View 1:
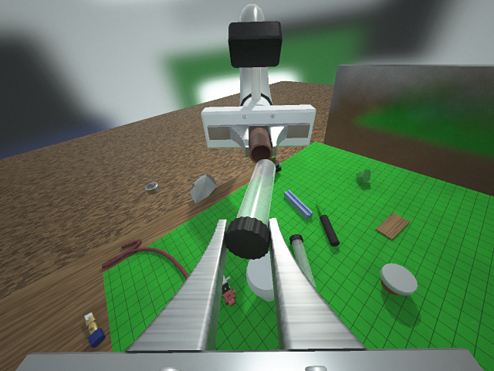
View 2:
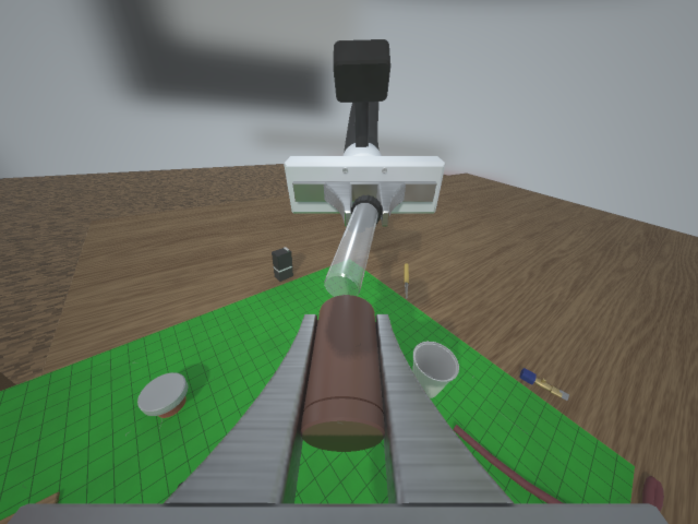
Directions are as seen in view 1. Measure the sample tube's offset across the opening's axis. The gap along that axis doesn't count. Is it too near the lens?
No

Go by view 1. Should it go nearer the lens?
Yes

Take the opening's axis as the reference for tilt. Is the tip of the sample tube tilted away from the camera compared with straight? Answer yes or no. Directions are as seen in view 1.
yes

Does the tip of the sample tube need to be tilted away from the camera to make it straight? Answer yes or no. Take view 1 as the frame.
no

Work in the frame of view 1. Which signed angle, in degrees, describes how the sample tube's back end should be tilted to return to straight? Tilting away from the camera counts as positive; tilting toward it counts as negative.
+6°

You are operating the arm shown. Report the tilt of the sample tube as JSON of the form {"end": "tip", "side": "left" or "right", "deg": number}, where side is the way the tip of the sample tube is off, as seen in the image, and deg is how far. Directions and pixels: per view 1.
{"end": "tip", "side": "right", "deg": 10}

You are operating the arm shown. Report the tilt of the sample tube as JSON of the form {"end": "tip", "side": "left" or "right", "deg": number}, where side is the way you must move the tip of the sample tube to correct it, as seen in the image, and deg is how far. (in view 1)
{"end": "tip", "side": "left", "deg": 10}

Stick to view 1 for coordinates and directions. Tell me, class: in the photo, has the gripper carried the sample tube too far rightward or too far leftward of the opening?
It has carried it too far rightward.
